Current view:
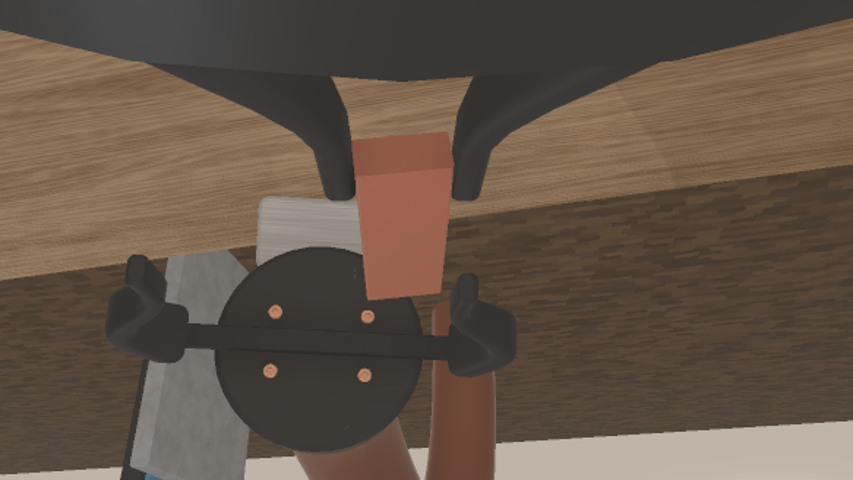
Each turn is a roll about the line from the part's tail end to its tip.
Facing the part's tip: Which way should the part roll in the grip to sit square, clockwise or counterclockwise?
counterclockwise
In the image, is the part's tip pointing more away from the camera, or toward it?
away
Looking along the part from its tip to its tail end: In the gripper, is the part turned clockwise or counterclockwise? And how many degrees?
7 degrees clockwise
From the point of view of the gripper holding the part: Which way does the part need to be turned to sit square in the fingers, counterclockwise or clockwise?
clockwise
